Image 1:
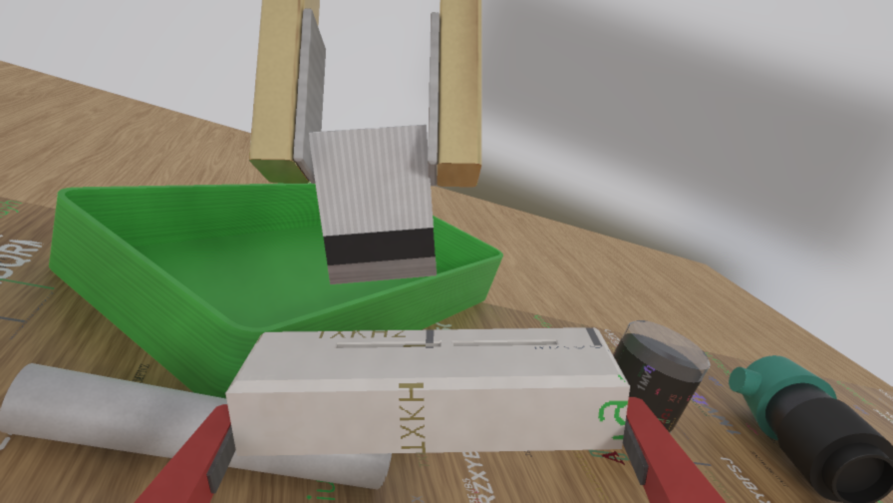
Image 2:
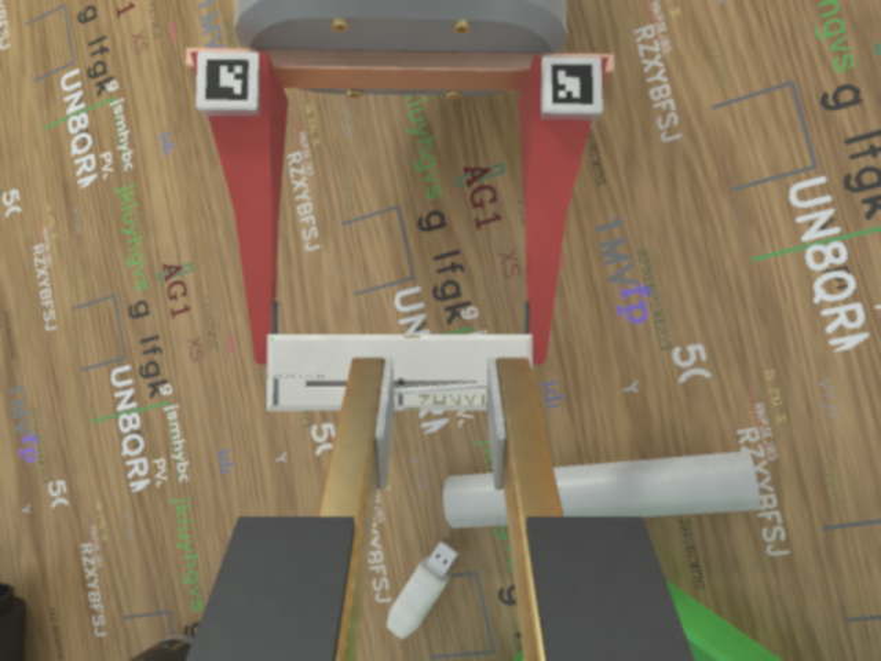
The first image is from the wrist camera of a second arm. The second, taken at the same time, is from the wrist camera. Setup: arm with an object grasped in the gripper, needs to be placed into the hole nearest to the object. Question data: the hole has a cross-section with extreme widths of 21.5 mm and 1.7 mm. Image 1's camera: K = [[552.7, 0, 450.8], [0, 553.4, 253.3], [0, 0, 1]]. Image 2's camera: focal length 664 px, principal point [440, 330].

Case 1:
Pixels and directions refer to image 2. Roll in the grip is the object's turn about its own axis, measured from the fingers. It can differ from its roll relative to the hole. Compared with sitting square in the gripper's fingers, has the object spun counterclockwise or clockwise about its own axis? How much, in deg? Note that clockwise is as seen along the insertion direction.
Counterclockwise, 4 deg

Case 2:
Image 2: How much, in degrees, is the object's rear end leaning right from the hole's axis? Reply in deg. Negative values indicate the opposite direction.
3

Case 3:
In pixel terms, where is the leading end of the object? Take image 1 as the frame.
[383, 279]

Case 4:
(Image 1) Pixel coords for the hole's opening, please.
[388, 344]

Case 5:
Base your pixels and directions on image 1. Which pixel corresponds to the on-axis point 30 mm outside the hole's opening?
[381, 204]

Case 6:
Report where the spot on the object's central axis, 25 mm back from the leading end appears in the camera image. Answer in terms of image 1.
[370, 152]

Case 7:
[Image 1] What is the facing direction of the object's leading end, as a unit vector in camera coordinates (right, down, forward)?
[0.05, 0.93, 0.36]

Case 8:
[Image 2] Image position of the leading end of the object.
[432, 385]

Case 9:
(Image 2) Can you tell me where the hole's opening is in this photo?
[431, 383]

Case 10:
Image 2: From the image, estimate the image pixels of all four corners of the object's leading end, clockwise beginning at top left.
[392, 386], [472, 380], [473, 384], [392, 390]

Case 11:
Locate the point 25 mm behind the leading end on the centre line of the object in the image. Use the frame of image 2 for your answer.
[440, 389]

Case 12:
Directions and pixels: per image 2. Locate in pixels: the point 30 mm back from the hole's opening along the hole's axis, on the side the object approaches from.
[433, 388]

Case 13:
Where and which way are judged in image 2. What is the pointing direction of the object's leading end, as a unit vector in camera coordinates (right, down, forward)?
[-0.08, 0.05, 1.00]

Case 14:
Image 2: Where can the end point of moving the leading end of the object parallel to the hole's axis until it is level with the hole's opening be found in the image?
[431, 383]

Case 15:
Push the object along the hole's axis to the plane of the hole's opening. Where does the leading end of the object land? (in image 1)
[387, 345]
